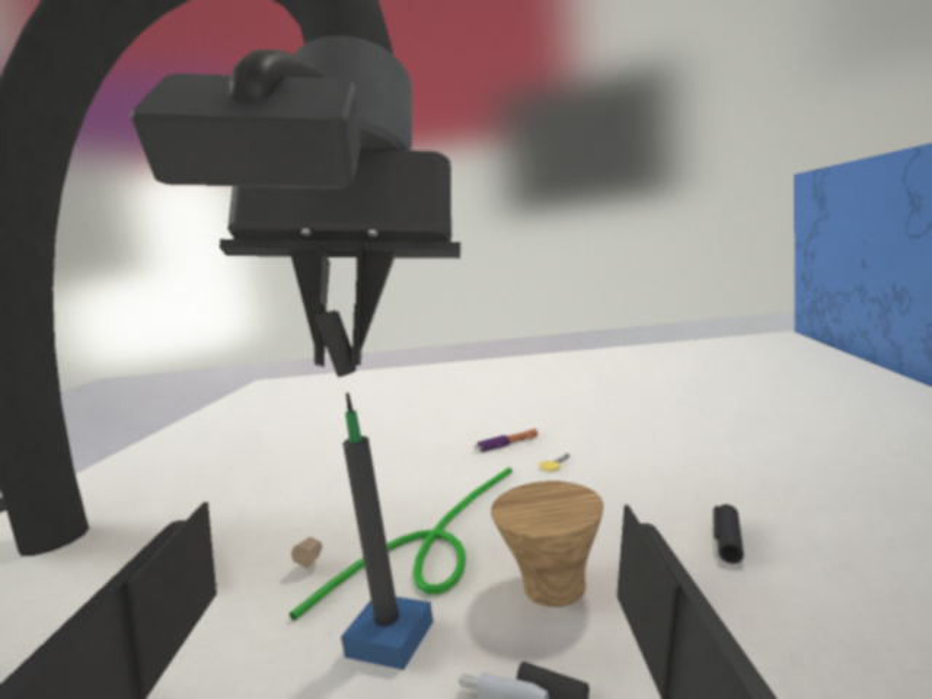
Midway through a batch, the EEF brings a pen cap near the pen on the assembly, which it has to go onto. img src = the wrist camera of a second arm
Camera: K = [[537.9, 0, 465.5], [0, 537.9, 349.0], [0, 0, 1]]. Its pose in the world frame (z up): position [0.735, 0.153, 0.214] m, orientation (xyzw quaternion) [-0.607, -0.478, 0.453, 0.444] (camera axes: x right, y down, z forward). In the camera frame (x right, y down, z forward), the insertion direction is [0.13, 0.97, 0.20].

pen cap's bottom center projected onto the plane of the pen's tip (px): x=350, y=392

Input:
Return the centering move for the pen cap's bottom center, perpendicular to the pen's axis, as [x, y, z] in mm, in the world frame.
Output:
[-0.3, -1.7, 0.0]
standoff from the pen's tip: 10 mm
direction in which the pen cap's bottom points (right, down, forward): [0.30, 0.94, 0.17]
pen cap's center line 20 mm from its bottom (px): x=333, y=337

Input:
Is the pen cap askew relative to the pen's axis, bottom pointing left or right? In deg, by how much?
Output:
9.8° right

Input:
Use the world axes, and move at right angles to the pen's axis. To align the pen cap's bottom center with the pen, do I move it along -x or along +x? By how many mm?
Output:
Unclear from this view: somewhere between 9 mm -x and 3 mm +x. I'd look again from closer, or from another side.

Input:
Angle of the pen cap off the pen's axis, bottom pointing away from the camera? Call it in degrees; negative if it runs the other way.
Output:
-3.8

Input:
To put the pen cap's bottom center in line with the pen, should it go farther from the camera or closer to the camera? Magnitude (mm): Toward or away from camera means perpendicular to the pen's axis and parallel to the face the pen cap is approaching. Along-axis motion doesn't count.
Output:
Hard to tell from this view: probably between 10 mm closer and 4 mm farther. I'd look again from closer, or from another side.
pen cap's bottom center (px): x=347, y=374
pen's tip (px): x=347, y=392
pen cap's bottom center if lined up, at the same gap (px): x=344, y=374

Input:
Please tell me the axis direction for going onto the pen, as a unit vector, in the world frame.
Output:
[0.00, 0.00, -1.00]
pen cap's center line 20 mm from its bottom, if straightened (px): x=340, y=335
